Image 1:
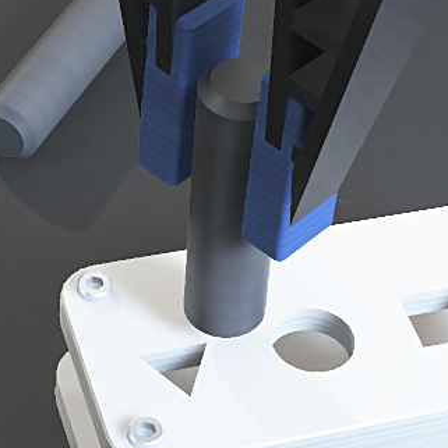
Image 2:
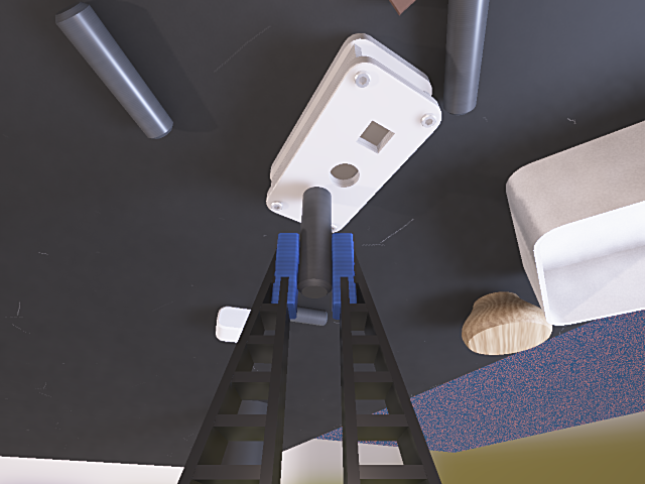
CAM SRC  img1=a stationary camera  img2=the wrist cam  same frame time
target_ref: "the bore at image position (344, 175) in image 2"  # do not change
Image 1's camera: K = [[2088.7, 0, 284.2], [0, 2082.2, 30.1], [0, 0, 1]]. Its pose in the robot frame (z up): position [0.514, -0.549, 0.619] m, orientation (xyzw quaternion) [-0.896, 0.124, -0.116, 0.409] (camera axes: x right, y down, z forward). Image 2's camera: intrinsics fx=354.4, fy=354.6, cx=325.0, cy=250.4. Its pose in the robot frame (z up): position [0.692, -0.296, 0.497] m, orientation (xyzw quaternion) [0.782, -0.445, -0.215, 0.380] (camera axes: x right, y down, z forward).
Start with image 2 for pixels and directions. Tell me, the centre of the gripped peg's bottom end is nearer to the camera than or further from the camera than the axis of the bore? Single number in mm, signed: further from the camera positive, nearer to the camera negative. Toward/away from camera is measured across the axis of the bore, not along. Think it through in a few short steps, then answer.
Image 2: tip at (317, 194), bore at (344, 175)
Image 1: tip at (224, 313), bore at (313, 339)
Let g be the gap along the axis, d the offset away from image 2's camera, and s the offset to the right in image 2
s ≈ -11.9 mm
In image 2 it looks 7.2 mm out along the axis: 0.64 g + 0.77 d + 0.05 s = 7.2
In image 1 it looks 1.6 mm out along the axis: 0.67 g - 0.63 d - 0.39 s = 1.6
Solving: g = 2.8 mm, d = 7.8 mm
Answer: 7.8
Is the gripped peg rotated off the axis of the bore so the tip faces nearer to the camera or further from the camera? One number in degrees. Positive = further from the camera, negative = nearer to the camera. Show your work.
Tip at (317, 194)
30 mm back along its center line: (315, 249)
If it were straight, that would be at (316, 247)
The difference has a component of 1.9 px further from the camera
At about 1.61 px/mm, that's 1.9 / 1.61 = 1.2 mm
Its back end leans asin(1.2 / 30) = 2° that way, so its tip points nearer to the camera
Answer: -2
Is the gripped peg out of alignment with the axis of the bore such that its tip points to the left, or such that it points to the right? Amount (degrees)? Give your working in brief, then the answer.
Tip at (317, 194)
30 mm back along its center line: (315, 249)
If it were straight, that would be at (316, 247)
The difference has a component of 0.8 px to the left
At about 2.58 px/mm, that's 0.8 / 2.58 = 0.3 mm
Its back end leans asin(0.3 / 30) = 1° that way, so its tip points to the right
Answer: 1 deg right
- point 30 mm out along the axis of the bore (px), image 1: (336, 201)
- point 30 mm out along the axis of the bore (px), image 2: (347, 228)
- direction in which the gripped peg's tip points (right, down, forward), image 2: [0.01, -0.81, 0.59]
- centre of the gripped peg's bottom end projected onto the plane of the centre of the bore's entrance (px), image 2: (317, 190)
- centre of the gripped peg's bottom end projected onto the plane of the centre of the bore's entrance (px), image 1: (222, 325)
